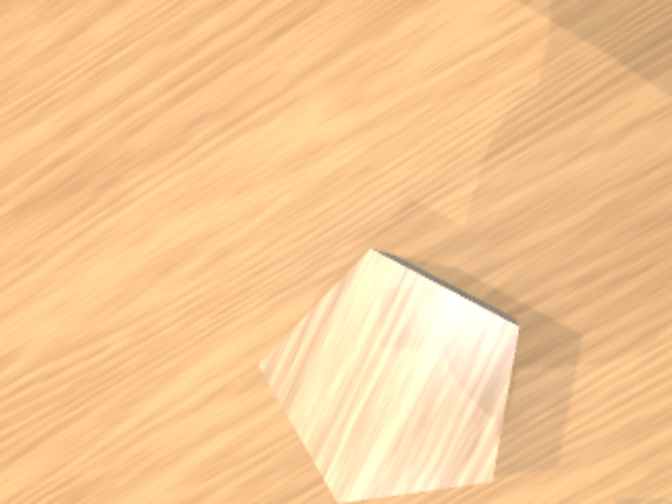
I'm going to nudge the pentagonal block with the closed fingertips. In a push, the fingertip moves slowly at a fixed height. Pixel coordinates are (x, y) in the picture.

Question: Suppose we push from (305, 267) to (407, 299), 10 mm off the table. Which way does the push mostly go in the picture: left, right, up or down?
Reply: right

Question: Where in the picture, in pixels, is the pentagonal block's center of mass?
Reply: (406, 377)

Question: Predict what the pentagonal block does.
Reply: It slides, and turns clockwise by about 30° (seen from above).
